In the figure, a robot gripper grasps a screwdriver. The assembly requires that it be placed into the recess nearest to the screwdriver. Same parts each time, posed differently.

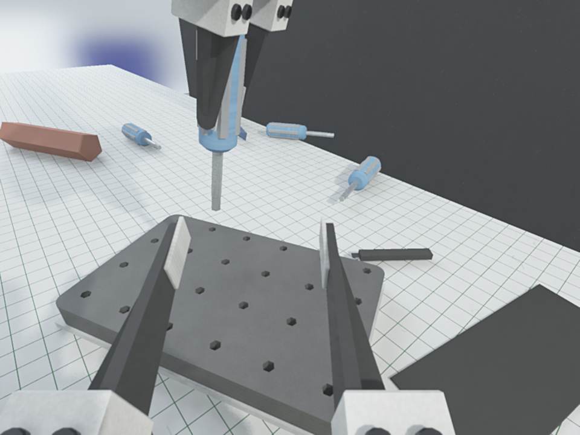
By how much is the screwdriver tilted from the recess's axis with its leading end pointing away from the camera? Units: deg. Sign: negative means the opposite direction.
5
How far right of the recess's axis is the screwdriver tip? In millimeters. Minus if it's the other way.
-2.3
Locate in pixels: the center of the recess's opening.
(225, 261)
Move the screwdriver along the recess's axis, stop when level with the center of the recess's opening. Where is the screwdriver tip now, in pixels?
(222, 262)

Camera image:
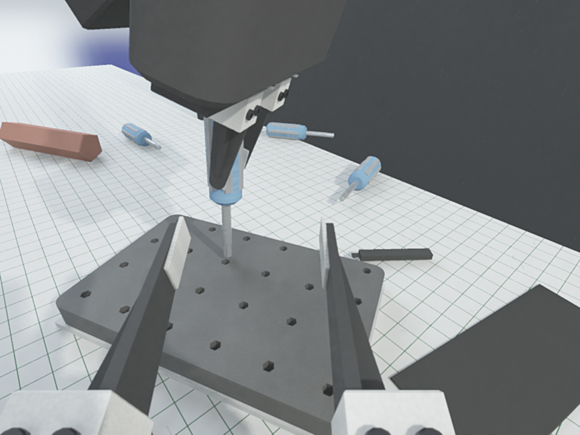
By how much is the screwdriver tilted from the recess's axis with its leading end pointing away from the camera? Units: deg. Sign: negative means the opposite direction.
-5
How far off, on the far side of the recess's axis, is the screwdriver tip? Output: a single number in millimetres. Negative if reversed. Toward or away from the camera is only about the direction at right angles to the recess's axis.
3.0
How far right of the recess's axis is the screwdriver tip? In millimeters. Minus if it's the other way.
2.0
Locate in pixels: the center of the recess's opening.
(225, 261)
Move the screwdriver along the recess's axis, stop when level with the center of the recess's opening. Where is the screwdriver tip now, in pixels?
(228, 258)

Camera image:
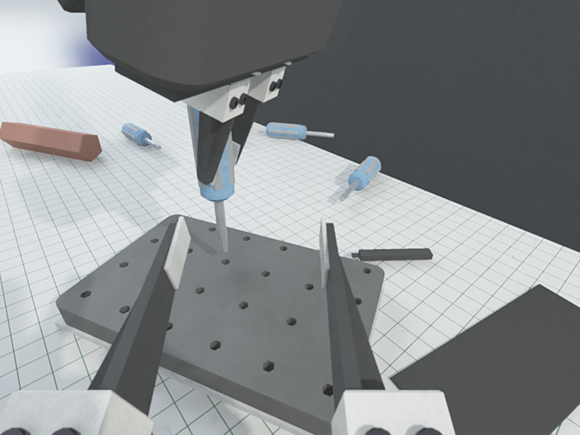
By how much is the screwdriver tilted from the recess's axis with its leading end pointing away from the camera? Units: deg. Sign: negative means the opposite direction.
0
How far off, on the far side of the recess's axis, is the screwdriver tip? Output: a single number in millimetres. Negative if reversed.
0.0
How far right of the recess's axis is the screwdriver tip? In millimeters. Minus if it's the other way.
0.0
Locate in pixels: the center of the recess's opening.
(225, 261)
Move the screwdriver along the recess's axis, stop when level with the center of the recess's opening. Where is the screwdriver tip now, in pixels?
(225, 261)

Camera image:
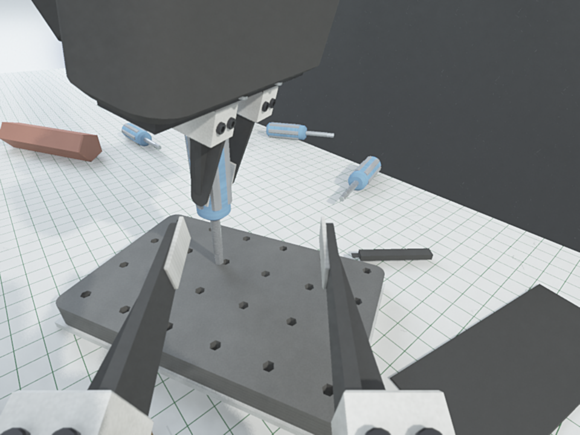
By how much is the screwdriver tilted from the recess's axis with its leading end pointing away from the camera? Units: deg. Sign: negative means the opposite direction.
5
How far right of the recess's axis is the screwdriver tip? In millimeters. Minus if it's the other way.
-4.1
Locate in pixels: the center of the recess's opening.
(225, 261)
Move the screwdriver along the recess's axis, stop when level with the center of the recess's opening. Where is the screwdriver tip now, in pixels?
(219, 262)

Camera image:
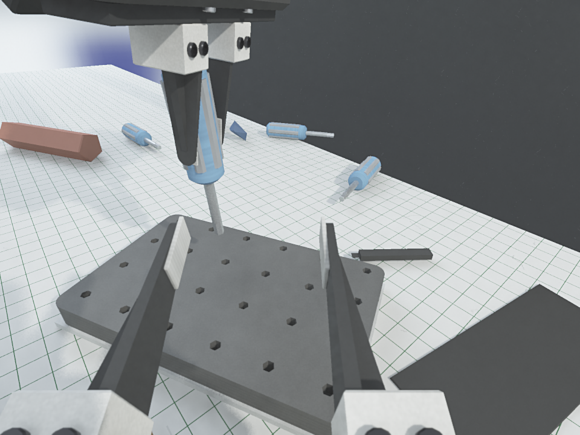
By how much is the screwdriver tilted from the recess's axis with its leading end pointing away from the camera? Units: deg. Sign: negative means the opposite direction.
6
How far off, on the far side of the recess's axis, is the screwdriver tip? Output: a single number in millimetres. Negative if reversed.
-0.6
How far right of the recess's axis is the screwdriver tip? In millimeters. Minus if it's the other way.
-1.7
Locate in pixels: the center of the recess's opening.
(225, 261)
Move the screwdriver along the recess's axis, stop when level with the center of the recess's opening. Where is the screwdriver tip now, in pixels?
(223, 262)

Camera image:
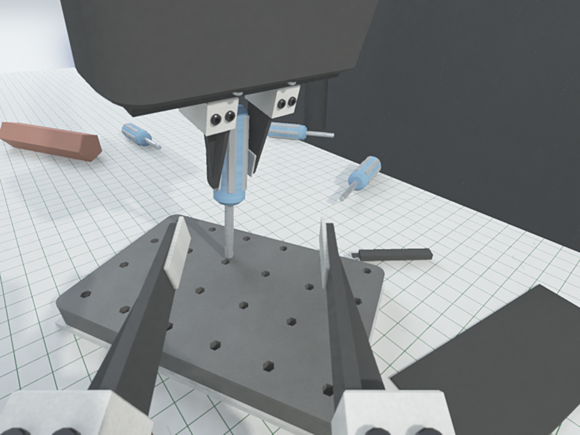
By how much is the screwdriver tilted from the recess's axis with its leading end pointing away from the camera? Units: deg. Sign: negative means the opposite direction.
-7
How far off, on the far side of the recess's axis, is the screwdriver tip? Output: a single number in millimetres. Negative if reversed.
4.0
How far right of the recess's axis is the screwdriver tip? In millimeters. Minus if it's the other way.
2.6
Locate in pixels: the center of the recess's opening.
(225, 261)
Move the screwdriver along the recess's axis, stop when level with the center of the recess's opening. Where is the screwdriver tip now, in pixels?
(228, 257)

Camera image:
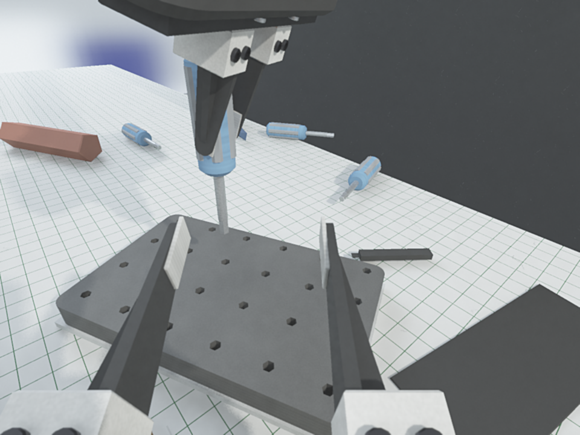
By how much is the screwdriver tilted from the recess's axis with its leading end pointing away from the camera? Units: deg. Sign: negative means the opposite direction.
0
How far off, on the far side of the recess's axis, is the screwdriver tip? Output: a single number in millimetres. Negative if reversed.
-6.0
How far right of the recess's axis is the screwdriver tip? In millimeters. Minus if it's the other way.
1.5
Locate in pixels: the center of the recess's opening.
(225, 261)
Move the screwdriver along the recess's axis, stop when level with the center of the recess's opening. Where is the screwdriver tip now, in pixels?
(228, 267)

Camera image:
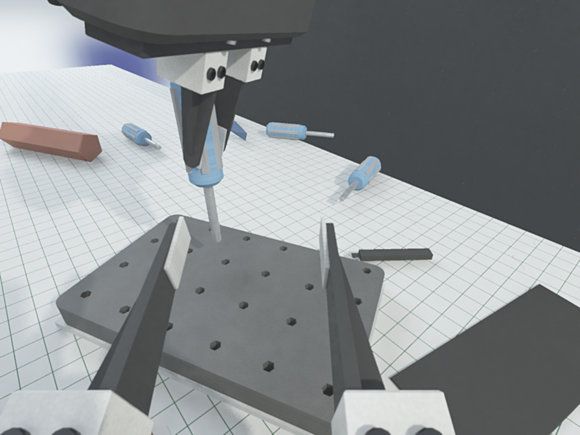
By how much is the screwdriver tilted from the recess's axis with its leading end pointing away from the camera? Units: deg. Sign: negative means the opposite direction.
-4
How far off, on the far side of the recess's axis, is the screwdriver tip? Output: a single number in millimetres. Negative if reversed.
1.8
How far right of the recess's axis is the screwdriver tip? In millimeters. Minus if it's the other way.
-3.8
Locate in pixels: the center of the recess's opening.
(225, 261)
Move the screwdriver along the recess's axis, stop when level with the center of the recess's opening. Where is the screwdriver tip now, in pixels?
(219, 261)
